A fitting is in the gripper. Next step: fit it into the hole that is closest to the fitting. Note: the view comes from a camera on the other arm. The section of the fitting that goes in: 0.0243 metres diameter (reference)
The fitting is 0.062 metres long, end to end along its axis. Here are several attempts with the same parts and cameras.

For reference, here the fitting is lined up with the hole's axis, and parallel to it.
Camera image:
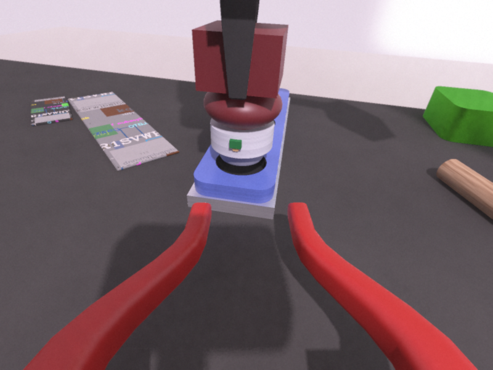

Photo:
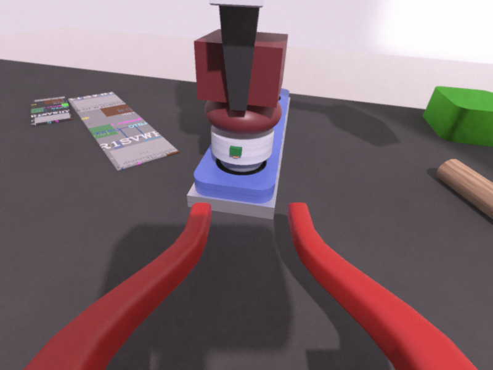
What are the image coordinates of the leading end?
(241, 160)
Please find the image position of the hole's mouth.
(241, 161)
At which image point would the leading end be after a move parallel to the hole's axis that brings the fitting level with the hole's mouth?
(241, 160)
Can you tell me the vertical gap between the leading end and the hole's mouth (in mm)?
0 mm

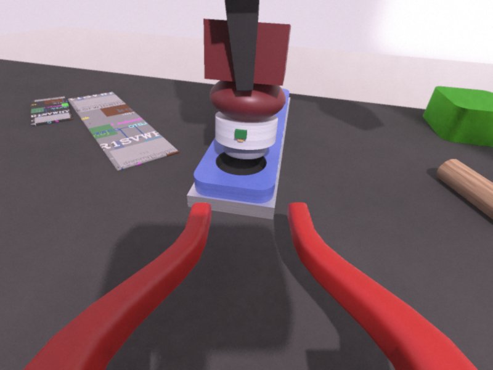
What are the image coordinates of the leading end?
(244, 150)
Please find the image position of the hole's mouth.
(241, 161)
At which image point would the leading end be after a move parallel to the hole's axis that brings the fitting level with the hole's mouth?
(244, 158)
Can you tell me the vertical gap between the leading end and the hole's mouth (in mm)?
5 mm

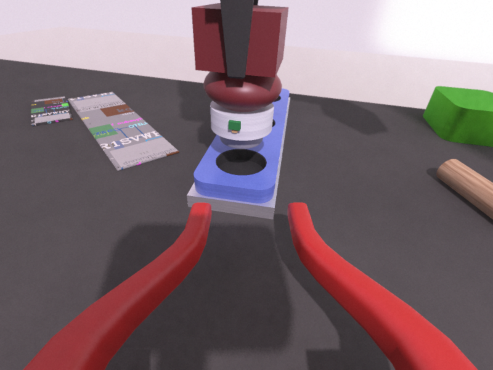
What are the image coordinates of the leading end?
(241, 138)
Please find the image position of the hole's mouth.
(241, 161)
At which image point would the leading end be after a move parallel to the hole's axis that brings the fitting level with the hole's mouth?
(240, 155)
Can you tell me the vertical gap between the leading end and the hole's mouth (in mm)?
11 mm
